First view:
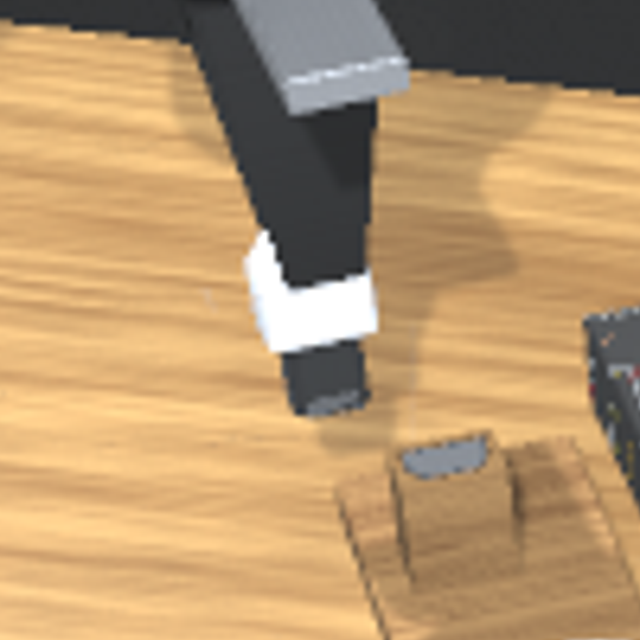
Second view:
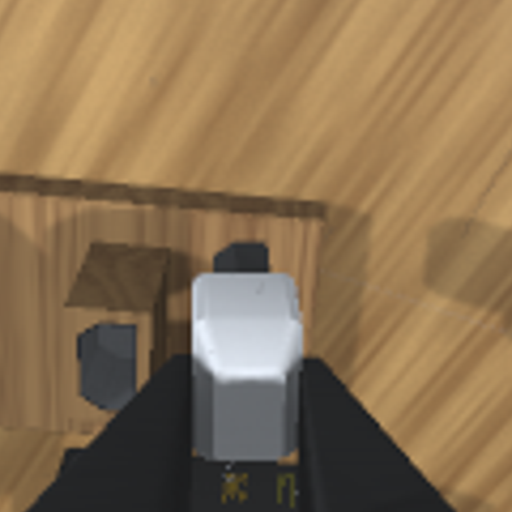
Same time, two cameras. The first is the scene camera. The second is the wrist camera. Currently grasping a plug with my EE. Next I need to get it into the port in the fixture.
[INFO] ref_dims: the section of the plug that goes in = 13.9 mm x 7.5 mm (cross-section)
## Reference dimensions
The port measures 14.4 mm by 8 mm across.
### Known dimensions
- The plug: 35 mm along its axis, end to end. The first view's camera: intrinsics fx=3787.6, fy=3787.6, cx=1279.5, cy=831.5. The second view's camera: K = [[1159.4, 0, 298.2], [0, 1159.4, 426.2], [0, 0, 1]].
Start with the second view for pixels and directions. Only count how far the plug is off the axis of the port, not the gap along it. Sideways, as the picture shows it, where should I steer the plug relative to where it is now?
Further left
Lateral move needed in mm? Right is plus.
-16 mm
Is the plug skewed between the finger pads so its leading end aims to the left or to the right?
Left
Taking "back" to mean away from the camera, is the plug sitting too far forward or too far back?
too far forward
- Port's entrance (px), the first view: (446, 459)
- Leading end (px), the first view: (331, 404)
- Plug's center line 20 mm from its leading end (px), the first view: (315, 308)
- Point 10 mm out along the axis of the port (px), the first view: (441, 414)
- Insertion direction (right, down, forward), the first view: [-0.05, 0.72, 0.70]
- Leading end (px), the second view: (239, 286)
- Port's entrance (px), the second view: (107, 367)
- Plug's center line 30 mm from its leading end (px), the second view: (247, 394)
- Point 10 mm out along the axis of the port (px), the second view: (96, 401)
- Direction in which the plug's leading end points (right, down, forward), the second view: [-0.07, -0.53, 0.84]
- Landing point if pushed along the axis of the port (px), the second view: (240, 280)
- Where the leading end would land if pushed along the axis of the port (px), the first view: (332, 413)
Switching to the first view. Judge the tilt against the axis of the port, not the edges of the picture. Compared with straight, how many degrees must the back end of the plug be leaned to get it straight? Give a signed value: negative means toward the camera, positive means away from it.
-5°
